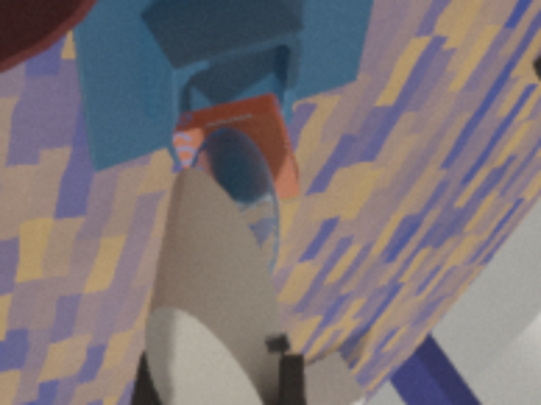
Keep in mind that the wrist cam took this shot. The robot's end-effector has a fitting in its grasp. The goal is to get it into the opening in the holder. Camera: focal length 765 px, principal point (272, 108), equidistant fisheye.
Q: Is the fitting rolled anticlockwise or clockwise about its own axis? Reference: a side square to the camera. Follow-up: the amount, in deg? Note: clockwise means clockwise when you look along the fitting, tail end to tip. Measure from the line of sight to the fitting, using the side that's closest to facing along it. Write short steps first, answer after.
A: Across its tip, its midline runs from (193, 154) to (286, 133)
Square to the camera, that would run from (191, 140) to (287, 148)
So it's rolled about 20° anticlockwise
=> 20° anticlockwise

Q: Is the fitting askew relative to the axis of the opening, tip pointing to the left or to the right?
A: right

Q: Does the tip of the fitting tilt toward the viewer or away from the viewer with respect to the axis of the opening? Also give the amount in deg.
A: 30° away

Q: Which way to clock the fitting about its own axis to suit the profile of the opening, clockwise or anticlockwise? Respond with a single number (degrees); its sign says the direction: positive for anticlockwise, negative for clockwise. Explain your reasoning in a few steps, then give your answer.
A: Across its tip, its midline runs from (193, 154) to (286, 133)
Matched to the opening, that would run from (191, 143) to (287, 144)
So it's rolled about 15° anticlockwise
=> -15

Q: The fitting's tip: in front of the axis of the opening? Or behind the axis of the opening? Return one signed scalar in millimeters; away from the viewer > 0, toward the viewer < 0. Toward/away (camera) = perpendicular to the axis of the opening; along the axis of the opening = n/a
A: 1.3

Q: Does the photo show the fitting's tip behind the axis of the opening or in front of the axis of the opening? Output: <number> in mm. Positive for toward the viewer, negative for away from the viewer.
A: -1.3

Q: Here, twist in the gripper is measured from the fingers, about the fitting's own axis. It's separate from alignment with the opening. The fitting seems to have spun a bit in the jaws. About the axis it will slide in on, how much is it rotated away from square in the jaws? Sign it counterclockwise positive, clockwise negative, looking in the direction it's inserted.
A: 15°

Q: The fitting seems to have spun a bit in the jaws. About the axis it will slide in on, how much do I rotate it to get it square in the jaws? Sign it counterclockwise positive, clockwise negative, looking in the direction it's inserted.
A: -15°

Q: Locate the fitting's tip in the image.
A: (239, 144)

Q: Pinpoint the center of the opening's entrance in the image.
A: (238, 99)

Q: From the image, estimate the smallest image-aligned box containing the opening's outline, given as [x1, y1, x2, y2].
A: [187, 42, 293, 154]

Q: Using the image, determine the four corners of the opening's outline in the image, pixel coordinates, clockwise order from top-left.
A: (187, 76), (293, 42), (282, 120), (187, 154)

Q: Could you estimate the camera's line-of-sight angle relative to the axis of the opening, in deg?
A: 53

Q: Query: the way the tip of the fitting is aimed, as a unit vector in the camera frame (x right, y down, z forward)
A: [0.01, -0.49, 0.87]

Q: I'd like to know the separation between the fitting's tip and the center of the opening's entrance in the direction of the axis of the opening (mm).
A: 10.1

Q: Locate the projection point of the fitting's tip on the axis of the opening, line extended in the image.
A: (258, 127)

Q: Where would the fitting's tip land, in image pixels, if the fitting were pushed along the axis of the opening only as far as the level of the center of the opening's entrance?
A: (220, 115)

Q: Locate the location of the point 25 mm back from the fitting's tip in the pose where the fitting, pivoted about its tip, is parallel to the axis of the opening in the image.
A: (290, 221)
